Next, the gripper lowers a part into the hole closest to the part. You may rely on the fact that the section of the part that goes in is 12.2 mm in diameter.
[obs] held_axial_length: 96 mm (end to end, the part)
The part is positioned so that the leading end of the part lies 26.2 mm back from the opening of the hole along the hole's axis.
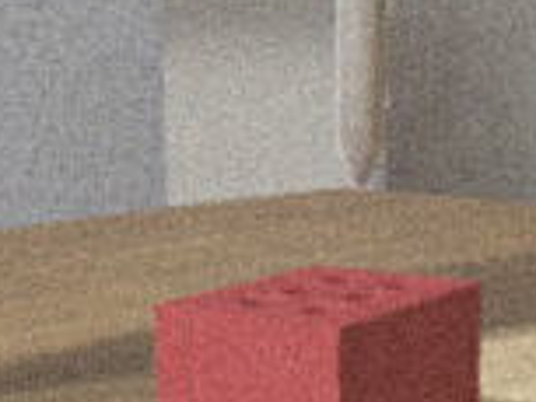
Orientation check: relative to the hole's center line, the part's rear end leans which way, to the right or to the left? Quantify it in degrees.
right, 1.1°
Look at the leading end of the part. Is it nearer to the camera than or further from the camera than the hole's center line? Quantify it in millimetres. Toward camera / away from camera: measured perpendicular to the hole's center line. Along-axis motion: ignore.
Can't tell exactly from this view: probably between 1.0 mm nearer and 18.0 mm further. I'd look again from closer, or from another side.
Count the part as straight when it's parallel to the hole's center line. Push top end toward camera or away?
away
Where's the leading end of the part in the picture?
[360, 187]
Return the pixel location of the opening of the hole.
[370, 296]
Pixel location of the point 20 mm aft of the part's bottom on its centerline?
[361, 110]
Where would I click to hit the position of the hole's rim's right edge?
[397, 296]
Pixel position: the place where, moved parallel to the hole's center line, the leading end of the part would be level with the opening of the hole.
[361, 293]
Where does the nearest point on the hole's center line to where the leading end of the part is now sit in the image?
[369, 188]
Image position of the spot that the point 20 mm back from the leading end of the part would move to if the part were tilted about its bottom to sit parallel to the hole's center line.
[360, 105]
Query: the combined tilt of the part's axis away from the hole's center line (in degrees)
17.7°
